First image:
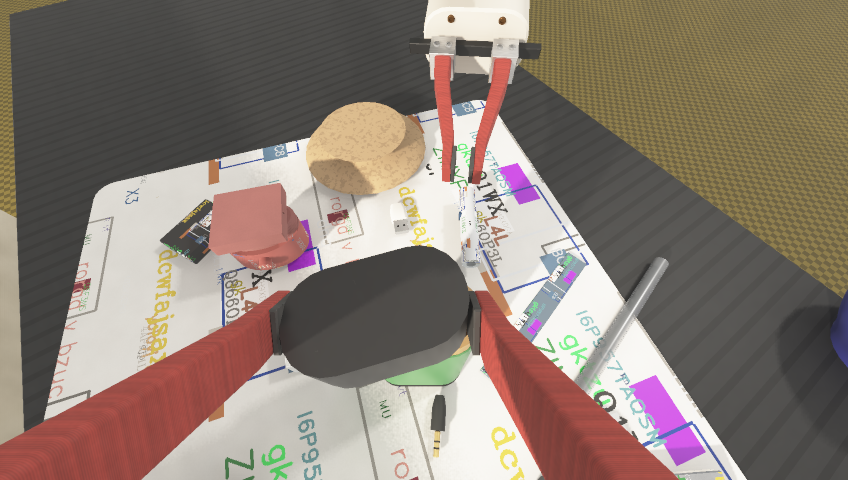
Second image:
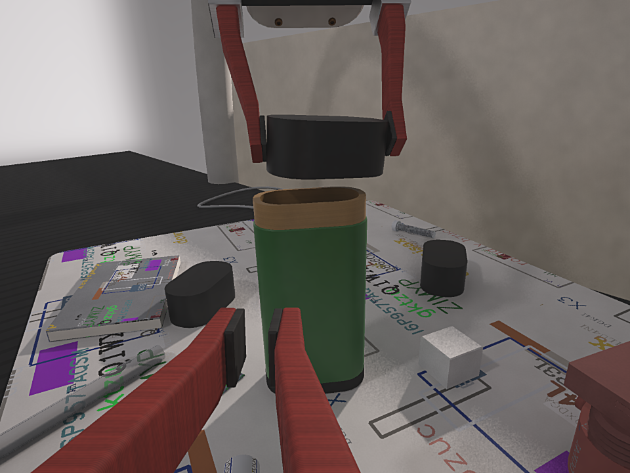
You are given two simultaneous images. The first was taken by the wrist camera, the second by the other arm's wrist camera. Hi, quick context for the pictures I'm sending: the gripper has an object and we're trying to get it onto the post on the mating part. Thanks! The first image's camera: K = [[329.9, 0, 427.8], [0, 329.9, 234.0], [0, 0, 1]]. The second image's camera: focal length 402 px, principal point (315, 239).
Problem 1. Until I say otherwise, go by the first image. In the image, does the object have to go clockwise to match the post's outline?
Yes.

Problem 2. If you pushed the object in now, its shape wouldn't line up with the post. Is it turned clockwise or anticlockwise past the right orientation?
It's turned anticlockwise past it.

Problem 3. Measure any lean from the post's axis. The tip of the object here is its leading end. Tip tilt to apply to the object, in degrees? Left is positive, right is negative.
+4°

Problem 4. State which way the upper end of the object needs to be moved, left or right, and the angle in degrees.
Right, 4 degrees

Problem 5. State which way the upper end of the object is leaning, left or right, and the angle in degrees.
Left, 4 degrees

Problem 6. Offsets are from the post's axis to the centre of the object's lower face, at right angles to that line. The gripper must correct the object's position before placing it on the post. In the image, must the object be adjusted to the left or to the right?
To the right

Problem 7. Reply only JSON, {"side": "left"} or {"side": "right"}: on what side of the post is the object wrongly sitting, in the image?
{"side": "left"}

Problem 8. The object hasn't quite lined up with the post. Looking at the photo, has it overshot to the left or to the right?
It has overshot to the left.

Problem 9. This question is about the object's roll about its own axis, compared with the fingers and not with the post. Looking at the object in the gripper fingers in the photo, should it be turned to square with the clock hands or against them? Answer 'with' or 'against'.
with

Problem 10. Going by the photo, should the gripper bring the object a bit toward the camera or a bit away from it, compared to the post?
A bit away from the camera, 6.3 mm.

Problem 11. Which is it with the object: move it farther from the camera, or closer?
Move it farther from the camera, 6.3 mm.

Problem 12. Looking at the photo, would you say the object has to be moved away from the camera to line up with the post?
Yes
